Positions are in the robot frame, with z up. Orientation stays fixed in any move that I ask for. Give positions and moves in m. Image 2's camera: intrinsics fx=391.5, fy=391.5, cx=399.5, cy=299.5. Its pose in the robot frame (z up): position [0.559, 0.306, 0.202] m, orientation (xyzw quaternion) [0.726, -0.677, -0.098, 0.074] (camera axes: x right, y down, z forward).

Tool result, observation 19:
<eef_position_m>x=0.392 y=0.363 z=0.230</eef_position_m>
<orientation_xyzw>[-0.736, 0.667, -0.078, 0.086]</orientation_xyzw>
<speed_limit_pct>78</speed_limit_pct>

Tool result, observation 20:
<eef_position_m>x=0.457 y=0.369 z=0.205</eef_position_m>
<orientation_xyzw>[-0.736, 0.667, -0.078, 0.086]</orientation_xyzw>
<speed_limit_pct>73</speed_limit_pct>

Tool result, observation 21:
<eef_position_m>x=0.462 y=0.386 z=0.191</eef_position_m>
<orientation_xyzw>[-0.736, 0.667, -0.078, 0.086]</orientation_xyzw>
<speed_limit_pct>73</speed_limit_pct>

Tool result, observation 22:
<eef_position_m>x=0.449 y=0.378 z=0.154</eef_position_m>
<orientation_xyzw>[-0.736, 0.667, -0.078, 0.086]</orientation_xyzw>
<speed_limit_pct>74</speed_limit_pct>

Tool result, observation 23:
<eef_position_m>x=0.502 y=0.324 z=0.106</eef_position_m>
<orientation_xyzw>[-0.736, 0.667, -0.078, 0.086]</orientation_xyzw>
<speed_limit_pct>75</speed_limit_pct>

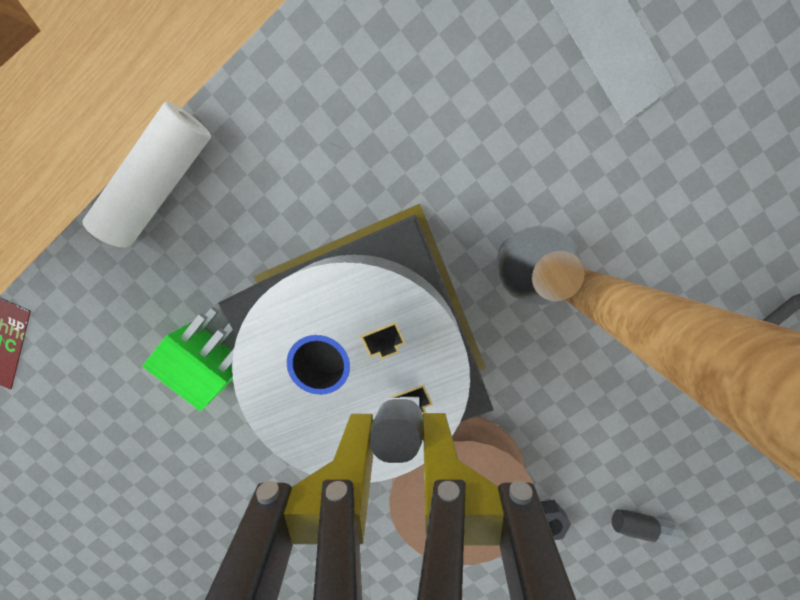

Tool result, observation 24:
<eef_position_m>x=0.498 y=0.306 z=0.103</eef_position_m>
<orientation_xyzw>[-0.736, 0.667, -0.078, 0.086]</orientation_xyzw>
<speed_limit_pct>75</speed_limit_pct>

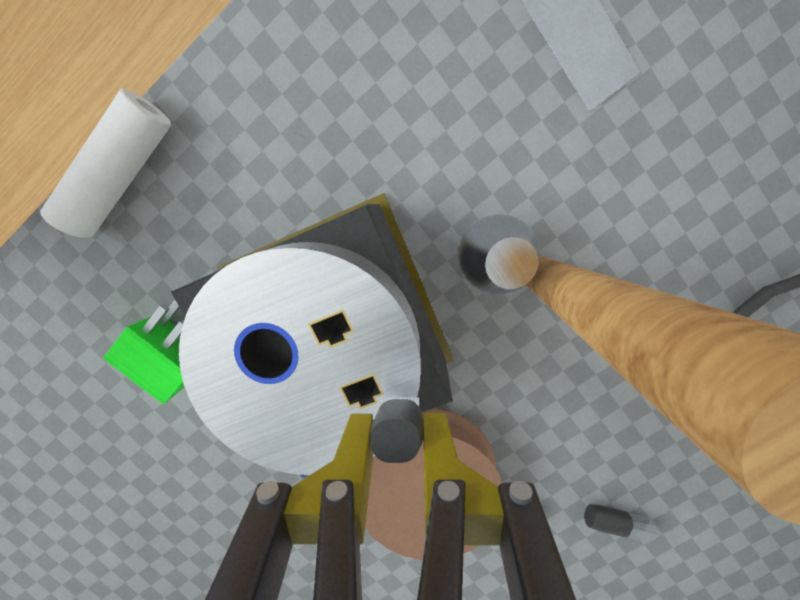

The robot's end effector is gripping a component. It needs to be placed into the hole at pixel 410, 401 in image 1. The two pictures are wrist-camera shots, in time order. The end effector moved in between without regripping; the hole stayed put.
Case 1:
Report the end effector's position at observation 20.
x=0.457 y=0.369 z=0.205
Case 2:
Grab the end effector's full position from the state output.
x=0.498 y=0.306 z=0.103
